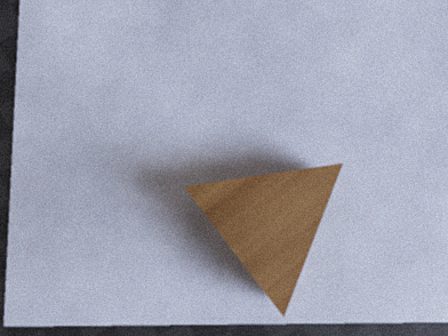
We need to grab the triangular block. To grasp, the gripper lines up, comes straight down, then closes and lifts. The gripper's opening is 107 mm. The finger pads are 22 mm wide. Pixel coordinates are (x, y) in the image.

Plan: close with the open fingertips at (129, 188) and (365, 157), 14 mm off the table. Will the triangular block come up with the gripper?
Yes.
